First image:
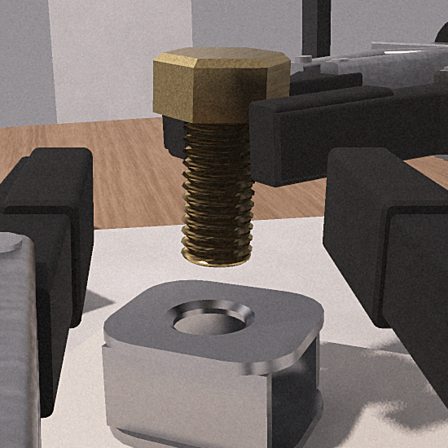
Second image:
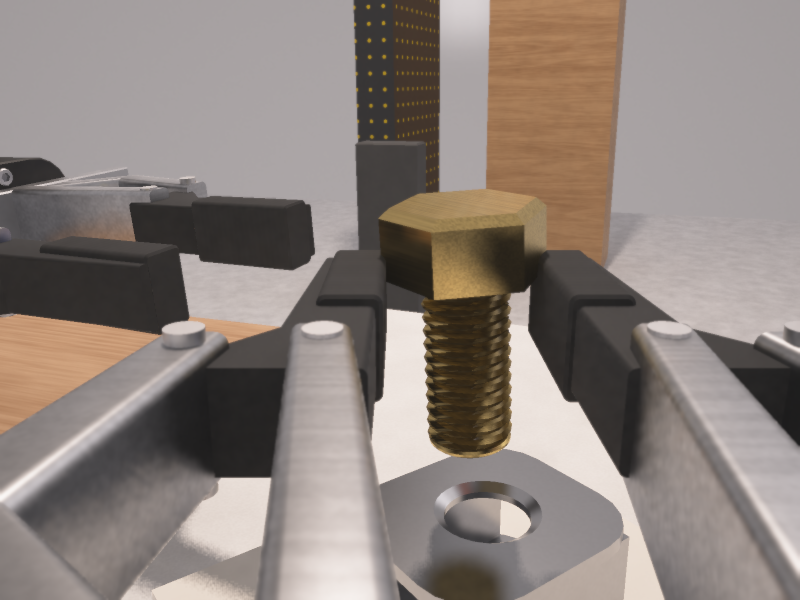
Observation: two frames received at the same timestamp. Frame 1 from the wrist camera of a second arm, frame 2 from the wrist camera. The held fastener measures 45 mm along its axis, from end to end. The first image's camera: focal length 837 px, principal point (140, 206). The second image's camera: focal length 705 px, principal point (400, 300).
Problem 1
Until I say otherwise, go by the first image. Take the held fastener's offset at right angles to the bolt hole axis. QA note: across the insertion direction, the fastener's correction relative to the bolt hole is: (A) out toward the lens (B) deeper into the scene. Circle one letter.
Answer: B
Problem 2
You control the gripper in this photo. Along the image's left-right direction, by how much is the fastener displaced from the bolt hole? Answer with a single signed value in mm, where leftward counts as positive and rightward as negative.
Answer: -1.9 mm
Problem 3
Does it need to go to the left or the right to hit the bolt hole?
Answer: left
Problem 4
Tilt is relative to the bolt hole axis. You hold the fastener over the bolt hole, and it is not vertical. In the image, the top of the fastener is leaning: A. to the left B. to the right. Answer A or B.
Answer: B
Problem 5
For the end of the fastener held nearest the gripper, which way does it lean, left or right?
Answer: right
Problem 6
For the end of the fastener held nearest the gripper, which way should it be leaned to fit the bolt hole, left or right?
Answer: left
